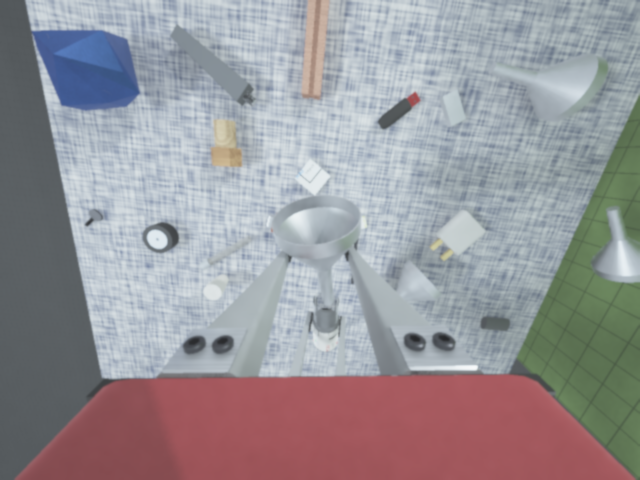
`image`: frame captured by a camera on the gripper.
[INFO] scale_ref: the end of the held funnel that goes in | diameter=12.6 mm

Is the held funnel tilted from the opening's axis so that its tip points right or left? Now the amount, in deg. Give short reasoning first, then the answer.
Tip at (328, 300)
50 mm back along its center line: (322, 258)
If it were straight, that would be at (329, 263)
The difference has a component of 7.5 px left
At about 1.37 px/mm, that's 7.5 / 1.37 = 5.5 mm
Its tail end leans asin(5.5 / 50) = 6° that way, so its tip points right
Answer: Right, 6°
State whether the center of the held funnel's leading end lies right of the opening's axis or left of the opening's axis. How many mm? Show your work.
Tip at (328, 300), opening at (326, 300)
Gap along the axis ≈ 6.8 mm
Pushed straight in, it lands at (328, 304)
Its miss has a component of 2.2 px right
Scale that way ≈ 1.12 px/mm
Offset = 2.2 / 1.12 = 2.0 mm
Answer: Right, 2.0 mm
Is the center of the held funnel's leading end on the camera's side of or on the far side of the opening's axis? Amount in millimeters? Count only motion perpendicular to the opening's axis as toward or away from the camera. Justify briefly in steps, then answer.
Tip at (328, 300), opening at (326, 300)
Gap along the axis ≈ 6.8 mm
Pushed straight in, it lands at (328, 304)
Its miss has a component of 4.1 px towards the camera
Scale that way ≈ 1.0 px/mm
Offset = 4.1 / 1.0 = 4.1 mm
Answer: Camera's side, 4.1 mm
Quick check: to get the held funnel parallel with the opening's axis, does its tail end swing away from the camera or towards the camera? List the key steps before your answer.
If it were straight, the held funnel would be seen about 31° from end-on
It's seen about 38° from end-on
Its tail end leans 38 - 31 = 7° away from the camera, so its tip points towards the camera
Answer: Towards
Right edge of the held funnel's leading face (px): (334, 300)
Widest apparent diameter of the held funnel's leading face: 12 px
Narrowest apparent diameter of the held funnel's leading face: 9 px
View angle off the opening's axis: 31°
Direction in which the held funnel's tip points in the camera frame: [0.12, 0.78, 0.62]
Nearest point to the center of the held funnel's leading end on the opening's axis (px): (326, 296)
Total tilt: 9°
